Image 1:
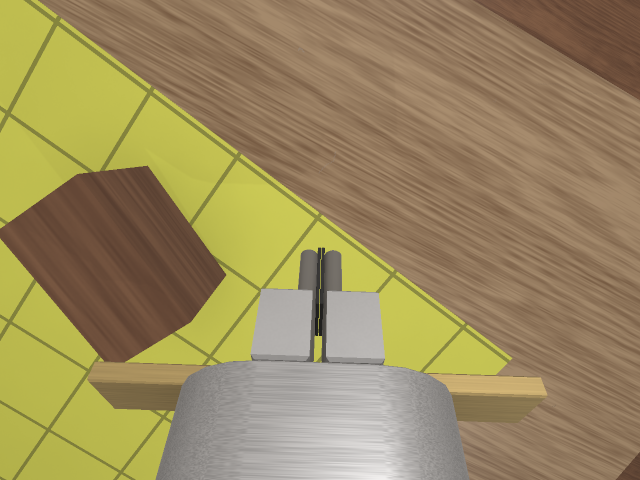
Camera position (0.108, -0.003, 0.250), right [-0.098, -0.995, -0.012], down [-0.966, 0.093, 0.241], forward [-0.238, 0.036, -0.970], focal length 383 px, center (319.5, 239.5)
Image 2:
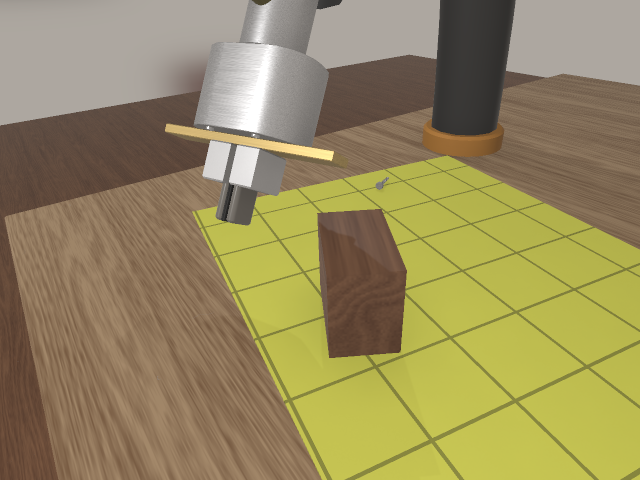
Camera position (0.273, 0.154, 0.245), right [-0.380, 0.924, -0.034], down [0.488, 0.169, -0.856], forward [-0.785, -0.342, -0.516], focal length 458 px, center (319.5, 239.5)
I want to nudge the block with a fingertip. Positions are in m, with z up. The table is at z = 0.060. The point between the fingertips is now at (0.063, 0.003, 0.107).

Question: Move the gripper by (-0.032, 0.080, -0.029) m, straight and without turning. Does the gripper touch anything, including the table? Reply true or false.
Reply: true

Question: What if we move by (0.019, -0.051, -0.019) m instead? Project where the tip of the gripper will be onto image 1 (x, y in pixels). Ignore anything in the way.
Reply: (436, 198)
